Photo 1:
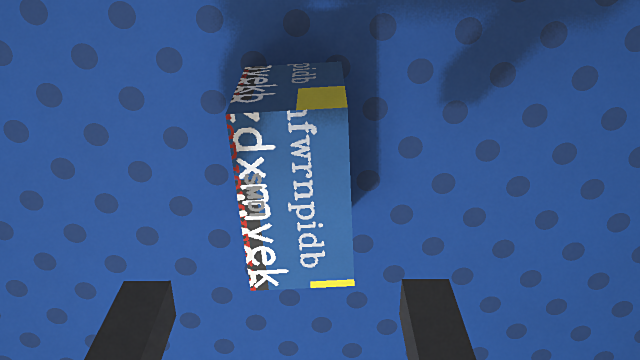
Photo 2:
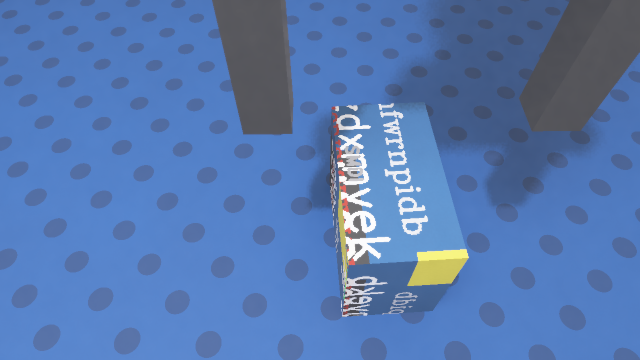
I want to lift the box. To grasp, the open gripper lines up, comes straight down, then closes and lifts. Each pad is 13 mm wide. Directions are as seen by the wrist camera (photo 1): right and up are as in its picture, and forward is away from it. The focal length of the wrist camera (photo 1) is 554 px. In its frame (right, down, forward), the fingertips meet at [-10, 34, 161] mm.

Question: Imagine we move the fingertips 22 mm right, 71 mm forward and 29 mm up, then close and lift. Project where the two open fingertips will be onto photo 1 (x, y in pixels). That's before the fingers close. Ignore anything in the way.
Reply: [271, 191] and [428, 190]

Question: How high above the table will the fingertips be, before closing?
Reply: 17 mm

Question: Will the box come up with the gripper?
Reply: No.

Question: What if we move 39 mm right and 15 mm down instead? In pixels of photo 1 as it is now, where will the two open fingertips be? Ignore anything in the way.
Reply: [307, 349] and [534, 347]

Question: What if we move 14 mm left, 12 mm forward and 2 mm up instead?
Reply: [139, 284] and [350, 283]
